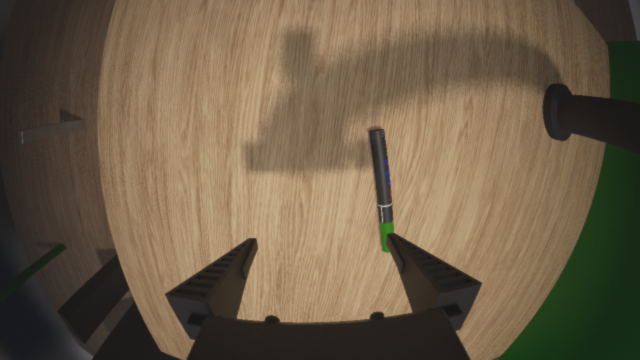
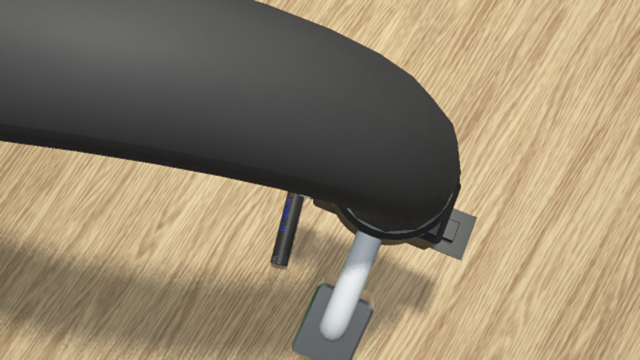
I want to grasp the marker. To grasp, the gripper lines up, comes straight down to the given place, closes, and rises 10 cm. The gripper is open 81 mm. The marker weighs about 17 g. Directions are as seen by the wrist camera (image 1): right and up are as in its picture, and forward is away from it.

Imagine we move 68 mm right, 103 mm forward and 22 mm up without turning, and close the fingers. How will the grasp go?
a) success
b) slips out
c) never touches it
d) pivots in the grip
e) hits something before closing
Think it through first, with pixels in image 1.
Open fingertips: (347, 196) and (418, 193)
Their height above the table: 7 mm
Way in: clear.
The fingers overlap it by 9 mm from their tips.
Width at the pads: 16 mm
Once gripped, the pads press on it about 10° from head-on.
Weight: about 17 g
Center of mass: (384, 195), 1 mm horizontally from the middle of where it's gripped
The pads can hold that.
Answer: a
